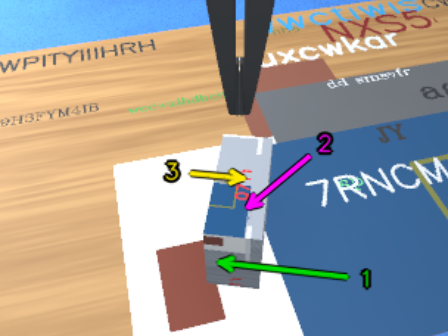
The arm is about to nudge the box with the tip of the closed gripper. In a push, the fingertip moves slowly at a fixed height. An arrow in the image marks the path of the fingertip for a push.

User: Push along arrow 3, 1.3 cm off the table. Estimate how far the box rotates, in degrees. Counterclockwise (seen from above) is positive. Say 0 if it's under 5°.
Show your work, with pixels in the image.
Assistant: The push goes from (191, 173) to (242, 178).
In the image, it goes mostly right.
The center of mass is at (240, 209). Projected to the push's height, it's at (240, 217).
The push's line passes above the center of mass.
Pushing right, above the center of mass, turns it clockwise.
Answer: -28
